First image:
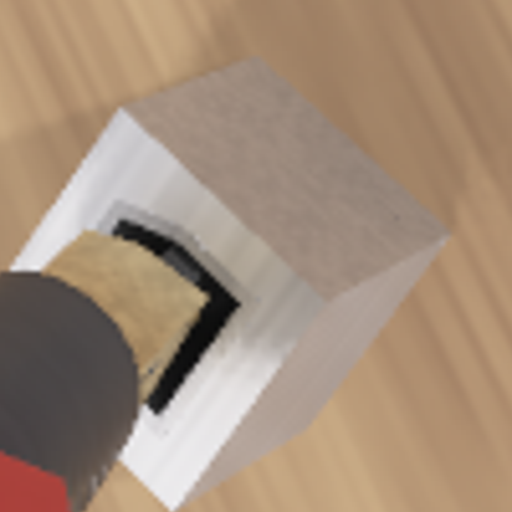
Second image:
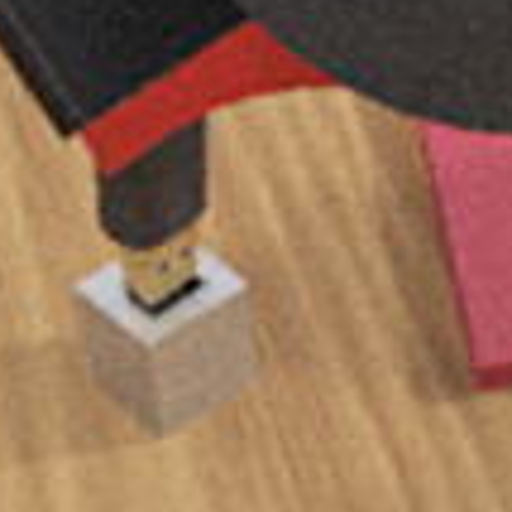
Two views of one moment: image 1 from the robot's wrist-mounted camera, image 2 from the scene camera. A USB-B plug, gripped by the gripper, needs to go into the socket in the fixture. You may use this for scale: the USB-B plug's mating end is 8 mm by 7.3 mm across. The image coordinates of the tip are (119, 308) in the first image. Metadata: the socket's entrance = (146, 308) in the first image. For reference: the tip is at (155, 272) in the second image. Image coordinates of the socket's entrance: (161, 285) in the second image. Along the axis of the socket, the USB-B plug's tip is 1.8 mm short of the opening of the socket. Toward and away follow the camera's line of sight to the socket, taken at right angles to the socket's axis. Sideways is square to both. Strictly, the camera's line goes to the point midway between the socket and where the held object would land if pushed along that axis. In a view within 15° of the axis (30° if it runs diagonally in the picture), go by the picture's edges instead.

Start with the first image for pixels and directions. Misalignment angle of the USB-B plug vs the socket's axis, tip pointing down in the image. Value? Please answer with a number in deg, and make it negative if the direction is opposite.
-9
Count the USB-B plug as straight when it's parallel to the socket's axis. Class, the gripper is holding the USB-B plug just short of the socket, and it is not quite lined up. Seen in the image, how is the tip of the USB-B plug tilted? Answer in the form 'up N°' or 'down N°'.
up 9°
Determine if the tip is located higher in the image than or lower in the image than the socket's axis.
Higher
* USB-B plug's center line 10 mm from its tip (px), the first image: (44, 383)
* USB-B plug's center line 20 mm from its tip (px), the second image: (151, 167)
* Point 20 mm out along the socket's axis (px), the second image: (144, 163)
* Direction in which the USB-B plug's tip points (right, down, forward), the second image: [-0.01, 0.62, 0.79]
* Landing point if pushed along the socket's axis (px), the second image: (156, 283)
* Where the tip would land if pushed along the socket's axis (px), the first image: (135, 301)
